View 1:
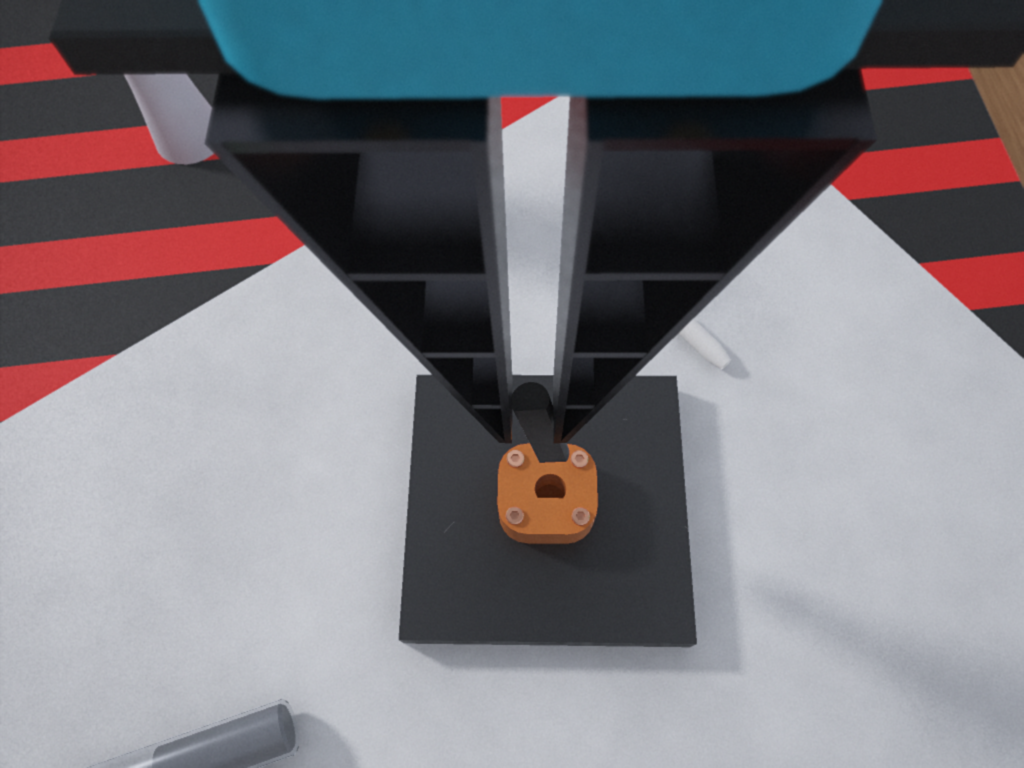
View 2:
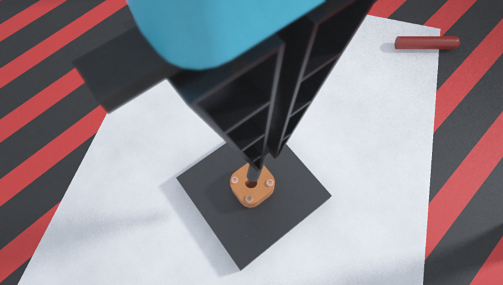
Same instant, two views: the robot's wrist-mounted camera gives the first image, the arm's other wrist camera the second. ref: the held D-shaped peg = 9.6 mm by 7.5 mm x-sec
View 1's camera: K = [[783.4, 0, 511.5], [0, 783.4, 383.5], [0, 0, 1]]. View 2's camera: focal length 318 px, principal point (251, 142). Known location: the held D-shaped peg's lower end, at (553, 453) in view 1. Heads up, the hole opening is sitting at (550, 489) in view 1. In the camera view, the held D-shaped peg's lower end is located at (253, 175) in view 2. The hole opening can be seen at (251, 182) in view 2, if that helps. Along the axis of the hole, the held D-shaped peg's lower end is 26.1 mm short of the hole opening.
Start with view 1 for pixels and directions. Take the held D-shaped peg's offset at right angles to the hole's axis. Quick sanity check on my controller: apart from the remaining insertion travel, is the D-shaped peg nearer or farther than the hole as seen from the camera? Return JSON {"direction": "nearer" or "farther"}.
{"direction": "farther"}
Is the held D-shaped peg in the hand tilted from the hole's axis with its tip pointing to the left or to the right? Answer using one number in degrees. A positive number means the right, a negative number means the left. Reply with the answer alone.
10
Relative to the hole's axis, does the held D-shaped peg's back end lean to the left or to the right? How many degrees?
Left, 10°
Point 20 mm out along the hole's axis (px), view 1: (552, 470)
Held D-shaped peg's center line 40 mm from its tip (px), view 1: (530, 401)
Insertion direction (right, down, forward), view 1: [0.02, 0.40, 0.92]
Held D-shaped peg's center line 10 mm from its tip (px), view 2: (254, 169)
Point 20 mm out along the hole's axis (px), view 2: (250, 174)
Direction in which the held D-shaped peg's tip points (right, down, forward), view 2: [-0.12, 0.48, 0.87]
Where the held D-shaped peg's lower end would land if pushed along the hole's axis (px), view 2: (253, 185)
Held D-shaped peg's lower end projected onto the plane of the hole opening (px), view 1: (550, 478)
